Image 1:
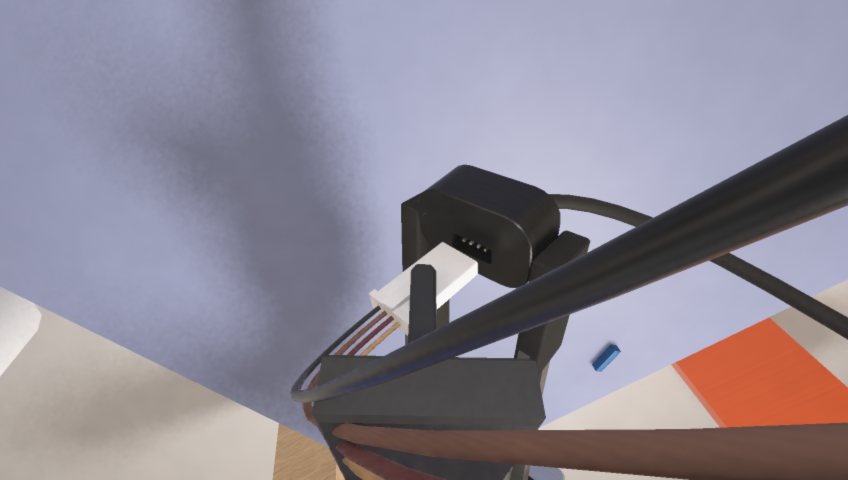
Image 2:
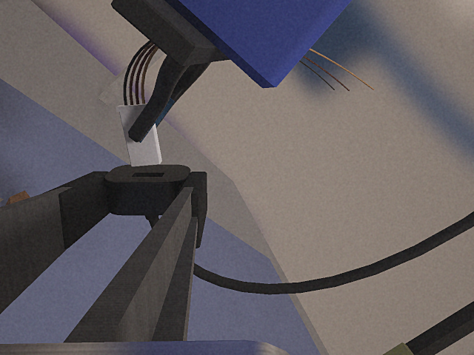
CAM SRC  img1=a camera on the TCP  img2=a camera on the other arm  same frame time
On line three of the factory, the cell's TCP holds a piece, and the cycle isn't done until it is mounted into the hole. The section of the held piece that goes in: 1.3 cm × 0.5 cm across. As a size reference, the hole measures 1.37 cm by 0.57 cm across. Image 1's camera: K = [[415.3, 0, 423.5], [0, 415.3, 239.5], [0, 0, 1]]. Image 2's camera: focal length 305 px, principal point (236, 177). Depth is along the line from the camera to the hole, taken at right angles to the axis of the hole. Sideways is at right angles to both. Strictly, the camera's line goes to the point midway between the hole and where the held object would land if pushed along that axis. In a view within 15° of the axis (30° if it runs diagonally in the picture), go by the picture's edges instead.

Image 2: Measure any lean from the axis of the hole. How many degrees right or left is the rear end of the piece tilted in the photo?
6° left.
